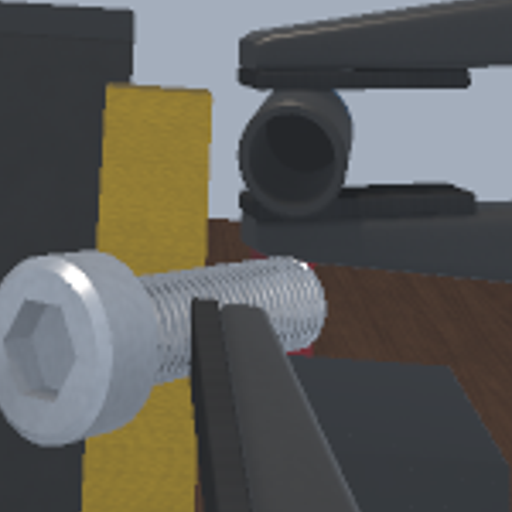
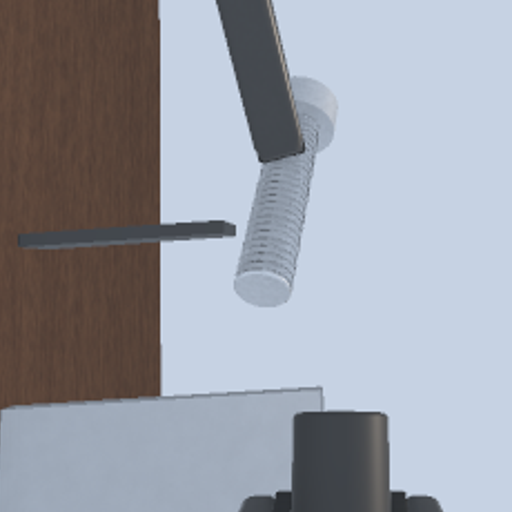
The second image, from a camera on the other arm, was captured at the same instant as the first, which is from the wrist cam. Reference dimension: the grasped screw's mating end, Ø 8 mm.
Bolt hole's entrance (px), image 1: (291, 159)
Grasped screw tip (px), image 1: (290, 302)
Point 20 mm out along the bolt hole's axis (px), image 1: (276, 194)
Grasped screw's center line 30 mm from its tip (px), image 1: (100, 338)
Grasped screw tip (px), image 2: (262, 291)
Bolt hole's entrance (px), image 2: (340, 413)
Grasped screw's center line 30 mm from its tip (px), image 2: (295, 132)
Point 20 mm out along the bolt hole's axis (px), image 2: (340, 252)
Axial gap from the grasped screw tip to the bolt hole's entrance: 15 mm
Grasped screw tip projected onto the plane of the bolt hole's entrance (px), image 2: (257, 413)
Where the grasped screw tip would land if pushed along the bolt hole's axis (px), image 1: (300, 265)

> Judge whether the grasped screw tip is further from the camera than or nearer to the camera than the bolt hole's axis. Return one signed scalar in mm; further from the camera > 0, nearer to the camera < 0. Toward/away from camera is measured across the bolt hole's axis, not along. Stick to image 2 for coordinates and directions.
0

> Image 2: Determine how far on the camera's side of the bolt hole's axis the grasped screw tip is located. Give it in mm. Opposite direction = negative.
0

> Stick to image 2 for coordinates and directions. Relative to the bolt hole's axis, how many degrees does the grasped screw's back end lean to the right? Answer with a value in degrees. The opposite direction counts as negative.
7

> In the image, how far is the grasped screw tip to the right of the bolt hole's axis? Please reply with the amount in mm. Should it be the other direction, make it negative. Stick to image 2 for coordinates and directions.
-10

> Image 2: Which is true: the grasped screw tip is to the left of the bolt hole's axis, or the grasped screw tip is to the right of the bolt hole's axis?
Left

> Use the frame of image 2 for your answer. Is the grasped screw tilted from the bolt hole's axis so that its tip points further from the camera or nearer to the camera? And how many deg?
Nearer, 25 degrees

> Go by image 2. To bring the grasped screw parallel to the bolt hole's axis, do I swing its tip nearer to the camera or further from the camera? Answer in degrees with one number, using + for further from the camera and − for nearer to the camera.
25
